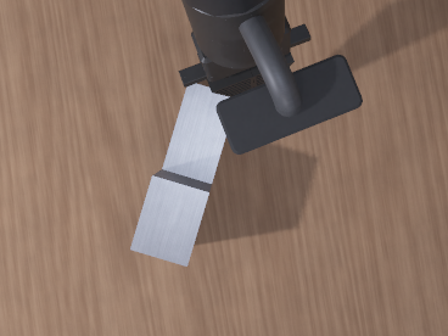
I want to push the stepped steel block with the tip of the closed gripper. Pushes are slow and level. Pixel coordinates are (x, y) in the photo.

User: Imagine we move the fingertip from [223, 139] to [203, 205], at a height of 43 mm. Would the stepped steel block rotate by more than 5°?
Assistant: Yes.

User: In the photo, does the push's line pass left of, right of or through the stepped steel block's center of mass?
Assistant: Right of it

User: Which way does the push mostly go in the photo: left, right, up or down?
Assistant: down
